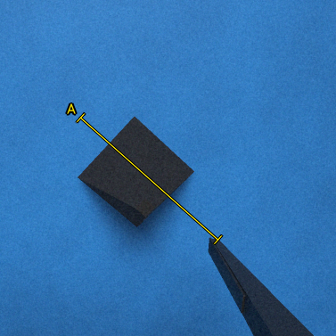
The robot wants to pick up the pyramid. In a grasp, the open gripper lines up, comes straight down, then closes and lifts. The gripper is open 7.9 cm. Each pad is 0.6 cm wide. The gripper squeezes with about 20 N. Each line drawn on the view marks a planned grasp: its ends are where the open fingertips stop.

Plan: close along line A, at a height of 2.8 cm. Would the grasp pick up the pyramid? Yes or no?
Yes
